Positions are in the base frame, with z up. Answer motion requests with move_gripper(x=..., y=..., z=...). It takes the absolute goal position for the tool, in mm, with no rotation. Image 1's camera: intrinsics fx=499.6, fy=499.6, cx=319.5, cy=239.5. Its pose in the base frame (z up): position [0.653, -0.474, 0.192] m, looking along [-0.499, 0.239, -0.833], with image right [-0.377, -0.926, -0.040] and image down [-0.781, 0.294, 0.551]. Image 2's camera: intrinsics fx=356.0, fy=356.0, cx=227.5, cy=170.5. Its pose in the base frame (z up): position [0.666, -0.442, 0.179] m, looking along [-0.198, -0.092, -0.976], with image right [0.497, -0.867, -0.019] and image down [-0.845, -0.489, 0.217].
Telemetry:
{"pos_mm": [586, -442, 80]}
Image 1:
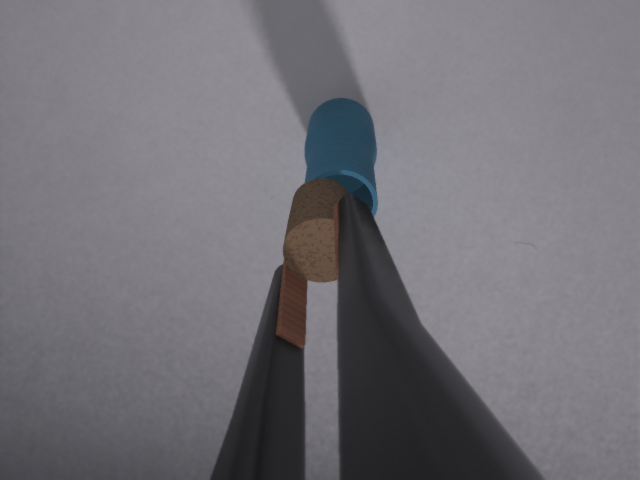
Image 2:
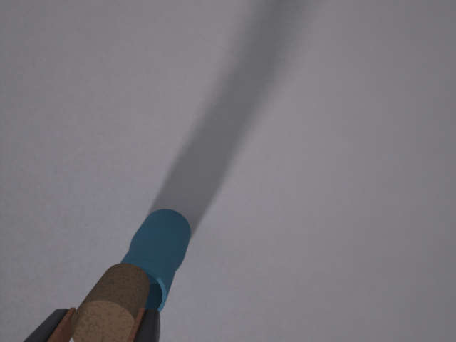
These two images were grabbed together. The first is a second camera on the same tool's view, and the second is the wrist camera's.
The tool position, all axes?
[586, -442, 80]

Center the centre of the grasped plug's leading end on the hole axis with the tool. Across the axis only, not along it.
move_gripper(x=584, y=-447, z=80)

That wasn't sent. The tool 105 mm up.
move_gripper(x=586, y=-442, z=185)
